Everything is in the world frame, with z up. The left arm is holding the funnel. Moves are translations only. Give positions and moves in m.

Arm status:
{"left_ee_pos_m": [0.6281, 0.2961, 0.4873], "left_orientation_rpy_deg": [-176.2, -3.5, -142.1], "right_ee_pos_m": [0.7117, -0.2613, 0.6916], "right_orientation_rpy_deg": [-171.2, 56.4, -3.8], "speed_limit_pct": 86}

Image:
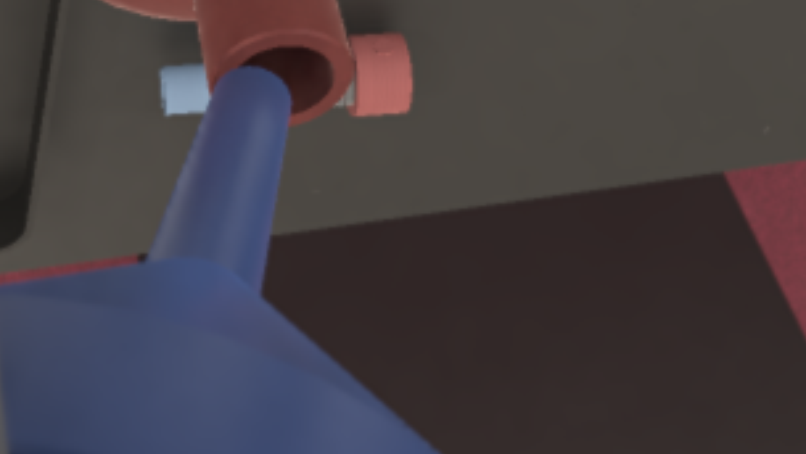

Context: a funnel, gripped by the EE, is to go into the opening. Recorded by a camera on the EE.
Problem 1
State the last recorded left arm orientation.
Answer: [-176.2, -3.5, -142.1]

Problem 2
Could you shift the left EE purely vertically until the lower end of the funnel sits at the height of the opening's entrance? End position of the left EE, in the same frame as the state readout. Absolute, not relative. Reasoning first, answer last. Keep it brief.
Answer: Now at [0.6281, 0.2961, 0.4873]
Move by [0.0000, 0.0000, -0.0025]
x: 0.6281 + 0.0000 = 0.6281
y: 0.2961 + 0.0000 = 0.2961
z: 0.4873 - 0.0025 = 0.4848
Answer: [0.6281, 0.2961, 0.4848]

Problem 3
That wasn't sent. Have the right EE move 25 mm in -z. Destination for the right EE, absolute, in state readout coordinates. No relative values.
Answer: [0.7117, -0.2613, 0.6666]
